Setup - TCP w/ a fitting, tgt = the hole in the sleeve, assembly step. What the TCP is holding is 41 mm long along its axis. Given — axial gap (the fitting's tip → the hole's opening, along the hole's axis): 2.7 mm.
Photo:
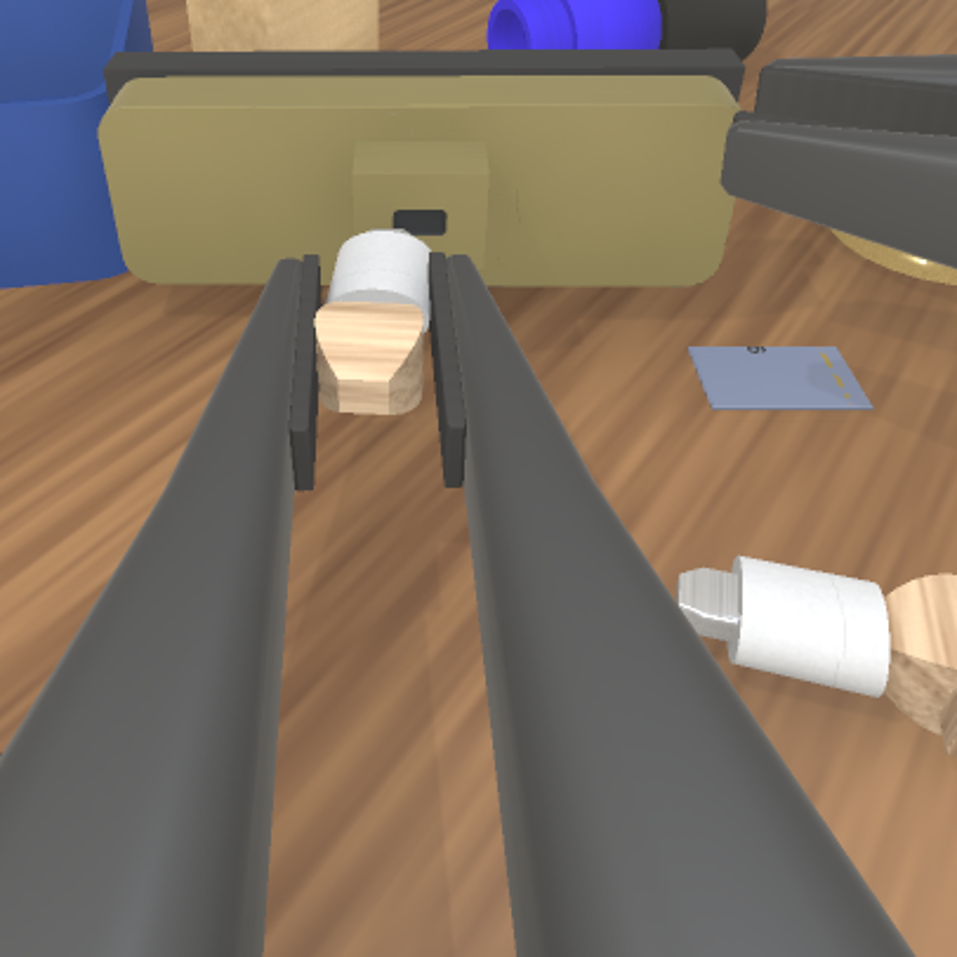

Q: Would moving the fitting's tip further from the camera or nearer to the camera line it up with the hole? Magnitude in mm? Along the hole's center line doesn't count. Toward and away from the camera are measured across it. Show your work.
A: Leading end at (389, 236), hole at (420, 222)
Gap along the axis ≈ 2.7 mm
Pushed straight in, it lands at (389, 227)
Its miss has a component of 5.3 px further from the camera
Scale that way ≈ 5.14 px/mm
Offset = 5.3 / 5.14 = 1.0 mm
Final answer: 1.0 mm nearer
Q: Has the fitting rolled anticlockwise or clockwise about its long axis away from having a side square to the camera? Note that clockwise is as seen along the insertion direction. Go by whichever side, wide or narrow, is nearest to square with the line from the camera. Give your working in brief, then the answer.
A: Across its leading end, its midline runs from (372, 235) to (405, 236)
Square to the camera, that would run from (373, 233) to (405, 238)
So it's rolled about 8° anticlockwise
Final answer: Anticlockwise
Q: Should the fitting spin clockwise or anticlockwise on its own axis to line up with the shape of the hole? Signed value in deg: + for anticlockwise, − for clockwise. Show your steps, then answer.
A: Across its leading end, its midline runs from (372, 235) to (405, 236)
Matched to the hole, that would run from (372, 235) to (405, 236)
So it's rolled about 0°
Final answer: 0
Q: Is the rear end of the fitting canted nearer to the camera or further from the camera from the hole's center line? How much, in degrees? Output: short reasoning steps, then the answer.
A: Leading end at (389, 236)
30 mm back along its center line: (371, 344)
If it were straight, that would be at (384, 348)
The difference has a component of 3.6 px nearer to the camera
At about 5.63 px/mm, that's 3.6 / 5.63 = 0.6 mm
Its rear end leans asin(0.6 / 30) = 1° that way, so its leading end points further from the camera
Final answer: 1 degree nearer
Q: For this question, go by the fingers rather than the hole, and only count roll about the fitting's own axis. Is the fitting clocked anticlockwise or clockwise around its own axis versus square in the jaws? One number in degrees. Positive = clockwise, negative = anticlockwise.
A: 0
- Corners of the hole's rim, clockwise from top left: (393, 210), (446, 210), (445, 235), (393, 235)
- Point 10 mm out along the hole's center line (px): (420, 255)
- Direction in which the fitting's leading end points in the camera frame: [0.10, -0.56, 0.82]
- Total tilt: 4 degrees
